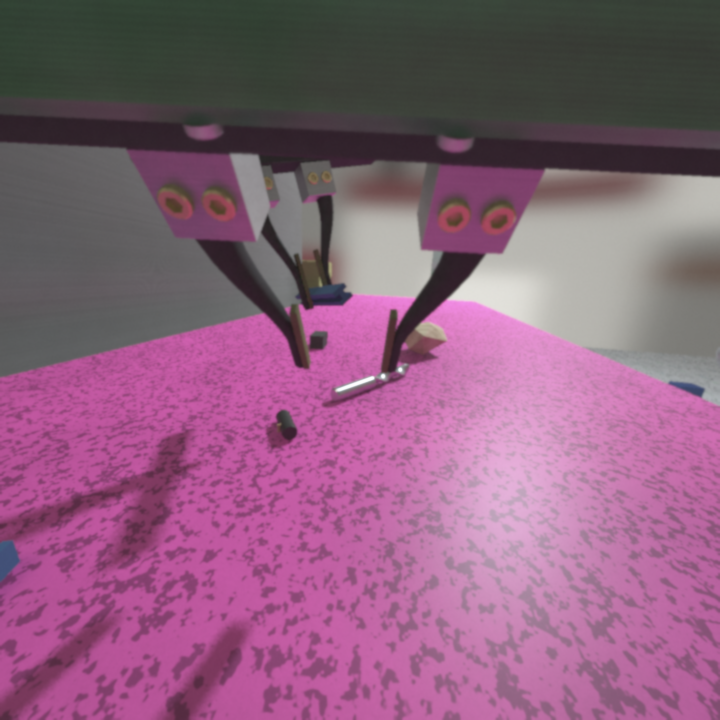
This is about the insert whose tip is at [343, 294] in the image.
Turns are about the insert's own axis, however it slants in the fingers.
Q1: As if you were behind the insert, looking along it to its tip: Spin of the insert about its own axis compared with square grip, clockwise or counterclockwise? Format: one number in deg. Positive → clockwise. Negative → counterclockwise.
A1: 24.6
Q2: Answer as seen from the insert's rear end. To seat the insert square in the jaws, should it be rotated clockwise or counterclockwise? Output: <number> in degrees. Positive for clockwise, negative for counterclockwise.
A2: -24.6
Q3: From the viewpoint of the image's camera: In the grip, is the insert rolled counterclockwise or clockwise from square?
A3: Counterclockwise
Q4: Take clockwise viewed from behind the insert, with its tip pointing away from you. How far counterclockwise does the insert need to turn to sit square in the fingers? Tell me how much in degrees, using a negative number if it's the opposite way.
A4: 24.6
